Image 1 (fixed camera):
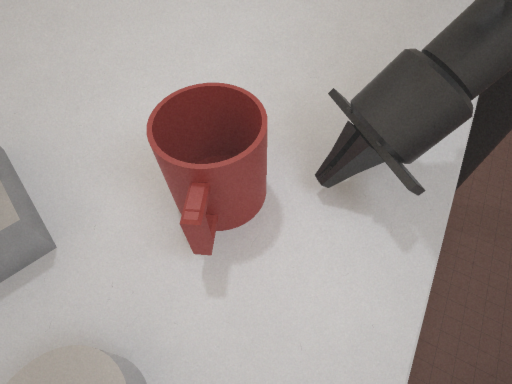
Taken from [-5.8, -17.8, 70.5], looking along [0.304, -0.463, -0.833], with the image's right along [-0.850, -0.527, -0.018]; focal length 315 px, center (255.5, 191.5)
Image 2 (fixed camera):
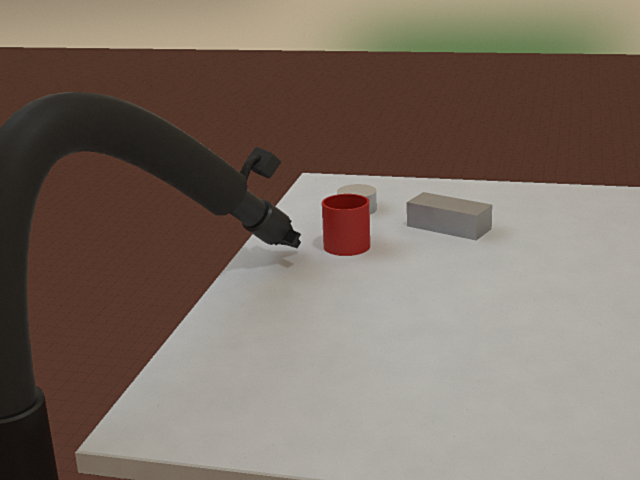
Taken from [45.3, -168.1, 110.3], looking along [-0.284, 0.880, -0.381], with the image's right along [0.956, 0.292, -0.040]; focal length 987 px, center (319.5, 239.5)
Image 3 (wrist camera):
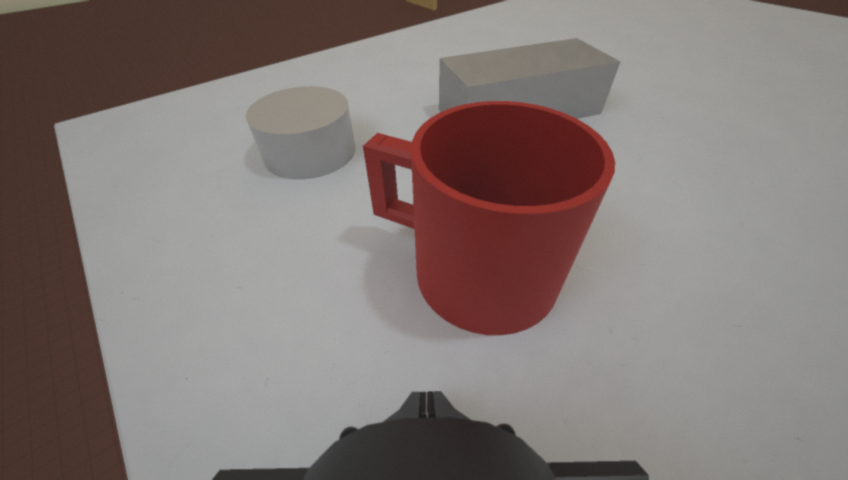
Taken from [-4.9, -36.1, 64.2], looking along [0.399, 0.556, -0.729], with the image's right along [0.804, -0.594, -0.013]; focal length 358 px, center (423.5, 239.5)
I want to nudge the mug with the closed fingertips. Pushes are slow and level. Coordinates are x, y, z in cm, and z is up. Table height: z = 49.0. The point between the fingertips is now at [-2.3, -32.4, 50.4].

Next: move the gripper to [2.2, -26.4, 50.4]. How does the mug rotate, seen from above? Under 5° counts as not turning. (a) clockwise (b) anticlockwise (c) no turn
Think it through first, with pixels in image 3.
The push goes from [426, 405] to [426, 253].
In image 3, it goes mostly up.
The center of mass is at [482, 225]. Projected to the push's height, it's at [478, 250].
The push's line passes left of the center of mass.
Pushing up, left of the center of mass, turns it clockwise.
Answer: a
